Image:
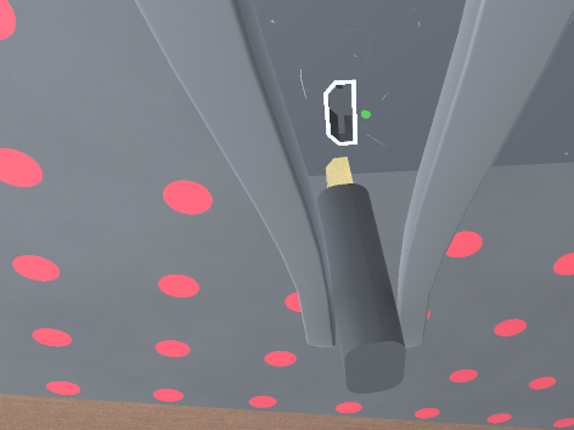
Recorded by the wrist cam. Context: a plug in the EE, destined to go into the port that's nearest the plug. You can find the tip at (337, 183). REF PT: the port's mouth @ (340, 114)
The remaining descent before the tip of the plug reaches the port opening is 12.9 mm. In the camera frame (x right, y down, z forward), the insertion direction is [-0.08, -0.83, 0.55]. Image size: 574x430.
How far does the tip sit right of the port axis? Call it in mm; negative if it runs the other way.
-2
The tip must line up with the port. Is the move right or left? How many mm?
right, 2 mm
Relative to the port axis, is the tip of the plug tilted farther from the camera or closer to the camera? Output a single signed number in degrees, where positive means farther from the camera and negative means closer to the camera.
1.0
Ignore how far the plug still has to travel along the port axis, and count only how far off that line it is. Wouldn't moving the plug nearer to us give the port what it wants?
Yes
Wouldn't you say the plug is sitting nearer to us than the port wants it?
No
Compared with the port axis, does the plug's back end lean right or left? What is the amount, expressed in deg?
right, 5.6 degrees
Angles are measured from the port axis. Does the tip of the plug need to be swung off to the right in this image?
Yes.
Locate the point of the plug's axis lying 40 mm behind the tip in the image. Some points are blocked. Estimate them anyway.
(370, 345)
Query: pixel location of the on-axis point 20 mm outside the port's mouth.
(345, 181)
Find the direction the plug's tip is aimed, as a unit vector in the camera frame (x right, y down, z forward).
[-0.17, -0.81, 0.56]
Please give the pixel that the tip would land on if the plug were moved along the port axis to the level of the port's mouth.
(335, 142)
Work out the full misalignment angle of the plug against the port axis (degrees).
5.7 degrees
